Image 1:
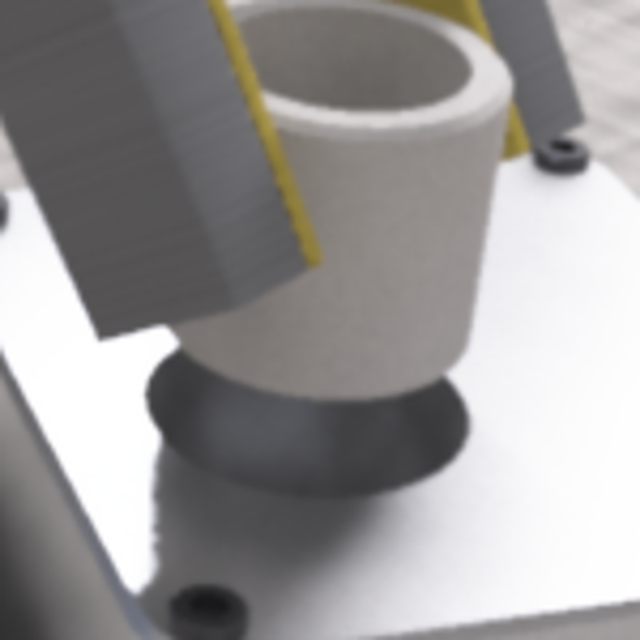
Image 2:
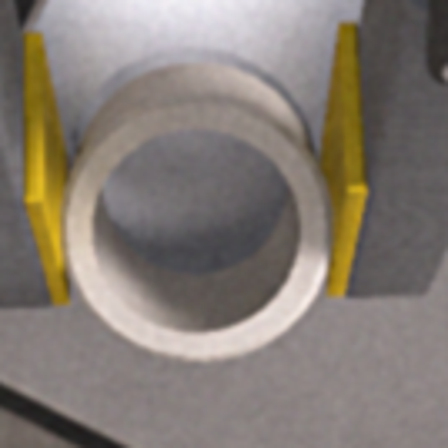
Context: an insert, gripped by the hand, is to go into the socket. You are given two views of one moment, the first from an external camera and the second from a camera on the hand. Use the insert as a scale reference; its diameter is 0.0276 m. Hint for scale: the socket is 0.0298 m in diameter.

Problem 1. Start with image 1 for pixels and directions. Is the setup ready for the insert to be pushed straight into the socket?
Yes. It's lined up and straight, so push it straight in.
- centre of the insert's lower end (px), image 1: [315, 316]
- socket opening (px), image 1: [306, 405]
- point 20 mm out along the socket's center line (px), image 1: [330, 206]
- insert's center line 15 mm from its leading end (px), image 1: [333, 162]
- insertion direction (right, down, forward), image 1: [-0.08, 0.82, 0.56]
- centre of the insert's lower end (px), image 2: [195, 185]
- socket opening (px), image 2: [191, 174]
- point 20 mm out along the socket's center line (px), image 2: [192, 209]
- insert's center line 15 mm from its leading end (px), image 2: [195, 213]
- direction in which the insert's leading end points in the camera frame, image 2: [0.00, -0.36, 0.93]
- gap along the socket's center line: 8.9 mm
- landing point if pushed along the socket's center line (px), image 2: [194, 170]
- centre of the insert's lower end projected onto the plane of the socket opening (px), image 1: [305, 401]
